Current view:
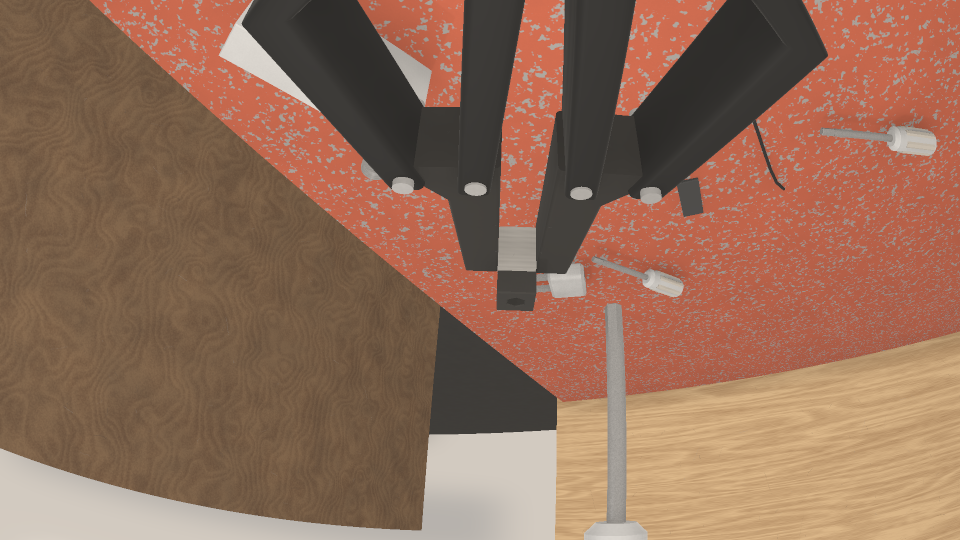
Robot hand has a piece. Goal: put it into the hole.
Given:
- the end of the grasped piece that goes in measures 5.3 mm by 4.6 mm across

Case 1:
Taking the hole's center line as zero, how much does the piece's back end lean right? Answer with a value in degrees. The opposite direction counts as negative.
-1
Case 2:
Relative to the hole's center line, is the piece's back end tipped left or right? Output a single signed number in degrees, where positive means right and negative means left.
-1
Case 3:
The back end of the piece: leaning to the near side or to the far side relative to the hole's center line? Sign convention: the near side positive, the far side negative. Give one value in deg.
-5
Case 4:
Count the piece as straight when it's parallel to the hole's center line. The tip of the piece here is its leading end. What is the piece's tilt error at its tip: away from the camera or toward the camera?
The tip is off by 5° toward the camera.
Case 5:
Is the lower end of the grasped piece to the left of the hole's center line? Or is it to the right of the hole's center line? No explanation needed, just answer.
Right
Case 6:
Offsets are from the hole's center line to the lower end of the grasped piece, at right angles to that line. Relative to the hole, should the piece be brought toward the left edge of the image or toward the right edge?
It should be brought toward the left edge.
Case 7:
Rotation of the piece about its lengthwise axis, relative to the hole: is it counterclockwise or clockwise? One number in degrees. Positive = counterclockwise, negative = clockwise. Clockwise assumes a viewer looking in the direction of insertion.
-5
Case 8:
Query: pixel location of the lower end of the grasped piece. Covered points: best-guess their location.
(613, 305)
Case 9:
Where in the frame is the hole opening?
(515, 302)
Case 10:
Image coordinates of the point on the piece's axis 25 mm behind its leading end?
(616, 386)
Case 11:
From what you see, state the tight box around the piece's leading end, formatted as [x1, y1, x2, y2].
[604, 302, 621, 308]
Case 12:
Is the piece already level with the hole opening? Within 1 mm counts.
Yes
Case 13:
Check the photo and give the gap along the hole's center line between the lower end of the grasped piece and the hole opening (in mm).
0.3 mm
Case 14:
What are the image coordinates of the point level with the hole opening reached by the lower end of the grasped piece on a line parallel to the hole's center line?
(612, 304)
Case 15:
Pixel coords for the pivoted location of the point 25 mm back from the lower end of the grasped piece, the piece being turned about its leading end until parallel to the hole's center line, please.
(618, 384)
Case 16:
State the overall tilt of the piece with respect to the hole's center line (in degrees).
5°
